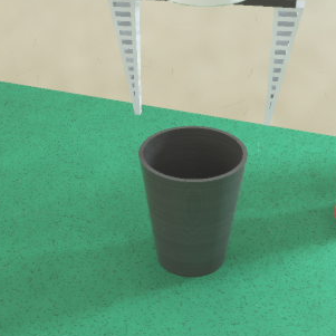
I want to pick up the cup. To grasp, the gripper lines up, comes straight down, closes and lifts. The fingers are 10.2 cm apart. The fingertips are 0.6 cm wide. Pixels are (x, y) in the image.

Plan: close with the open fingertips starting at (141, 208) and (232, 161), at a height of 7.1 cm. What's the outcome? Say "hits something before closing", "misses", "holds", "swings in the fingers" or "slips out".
holds
